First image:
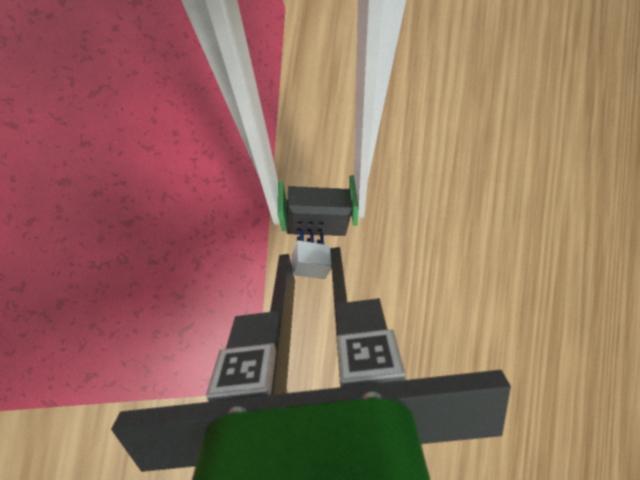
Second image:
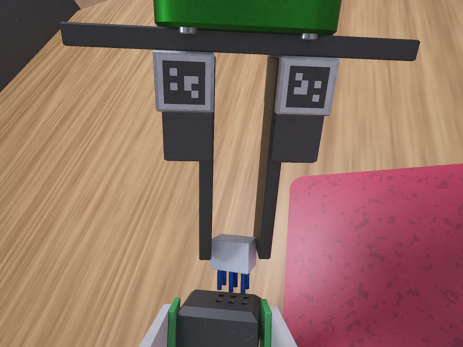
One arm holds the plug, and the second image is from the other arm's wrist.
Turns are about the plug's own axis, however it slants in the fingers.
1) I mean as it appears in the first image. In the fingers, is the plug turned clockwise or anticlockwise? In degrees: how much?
Clockwise, 26.0 degrees
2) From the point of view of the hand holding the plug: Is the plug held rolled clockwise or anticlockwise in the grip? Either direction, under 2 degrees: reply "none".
Clockwise
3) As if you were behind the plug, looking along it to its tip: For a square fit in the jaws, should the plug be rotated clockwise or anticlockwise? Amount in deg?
Anticlockwise, 26.0 degrees
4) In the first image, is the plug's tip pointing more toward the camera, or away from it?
Away
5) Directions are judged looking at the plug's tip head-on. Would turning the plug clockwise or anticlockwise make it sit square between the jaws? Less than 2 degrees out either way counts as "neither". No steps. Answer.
Clockwise
